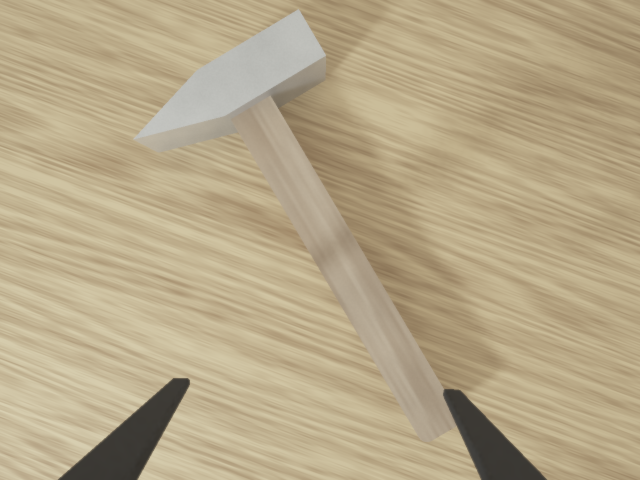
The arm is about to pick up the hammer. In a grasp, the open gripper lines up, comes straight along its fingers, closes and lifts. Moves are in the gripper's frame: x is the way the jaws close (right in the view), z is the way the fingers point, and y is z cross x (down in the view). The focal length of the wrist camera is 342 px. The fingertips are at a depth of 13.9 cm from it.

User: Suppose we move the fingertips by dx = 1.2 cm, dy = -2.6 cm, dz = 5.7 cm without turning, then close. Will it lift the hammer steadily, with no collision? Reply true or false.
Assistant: false

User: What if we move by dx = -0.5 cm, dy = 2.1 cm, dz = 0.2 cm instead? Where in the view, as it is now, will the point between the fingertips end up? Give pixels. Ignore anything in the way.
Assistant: (303, 424)

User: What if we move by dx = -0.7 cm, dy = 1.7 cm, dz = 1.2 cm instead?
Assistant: (300, 399)
